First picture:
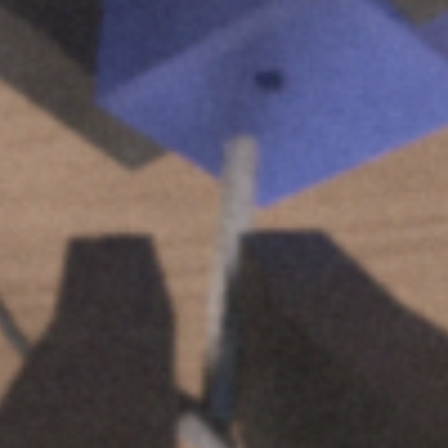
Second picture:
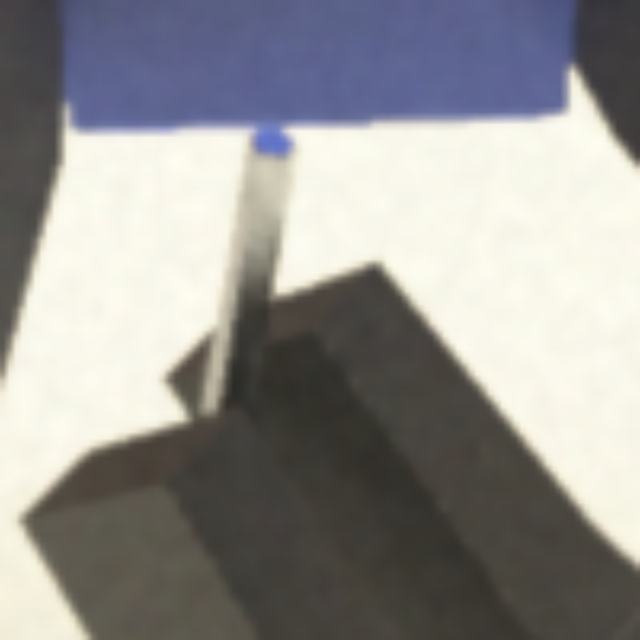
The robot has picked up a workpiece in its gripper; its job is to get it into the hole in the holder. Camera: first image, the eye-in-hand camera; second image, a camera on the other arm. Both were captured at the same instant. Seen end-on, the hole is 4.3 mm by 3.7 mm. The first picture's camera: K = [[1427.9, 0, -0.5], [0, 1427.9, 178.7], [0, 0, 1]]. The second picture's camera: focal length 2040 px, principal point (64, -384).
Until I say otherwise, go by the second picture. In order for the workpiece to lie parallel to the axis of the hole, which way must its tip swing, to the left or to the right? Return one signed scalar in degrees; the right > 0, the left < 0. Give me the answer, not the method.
-8

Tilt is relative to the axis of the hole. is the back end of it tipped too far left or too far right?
left

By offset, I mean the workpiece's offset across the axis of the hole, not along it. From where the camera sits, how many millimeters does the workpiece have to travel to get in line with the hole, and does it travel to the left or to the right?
4.0 mm, to the right

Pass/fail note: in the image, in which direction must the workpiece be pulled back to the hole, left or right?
Right
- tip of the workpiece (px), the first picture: (243, 142)
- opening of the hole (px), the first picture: (270, 82)
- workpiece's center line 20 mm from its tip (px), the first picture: (227, 306)
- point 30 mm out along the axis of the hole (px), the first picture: (269, 316)
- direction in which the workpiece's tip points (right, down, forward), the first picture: [0.16, -0.89, 0.43]
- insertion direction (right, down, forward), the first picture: [0.11, -0.83, 0.55]
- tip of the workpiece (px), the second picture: (274, 140)
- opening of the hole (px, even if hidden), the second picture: (328, 68)
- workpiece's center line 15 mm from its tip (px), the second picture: (247, 295)
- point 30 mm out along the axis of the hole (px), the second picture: (323, 389)
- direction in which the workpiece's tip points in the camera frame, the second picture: [0.10, -0.91, -0.40]
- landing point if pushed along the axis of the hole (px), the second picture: (274, 69)
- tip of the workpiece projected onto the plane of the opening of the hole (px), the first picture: (244, 97)
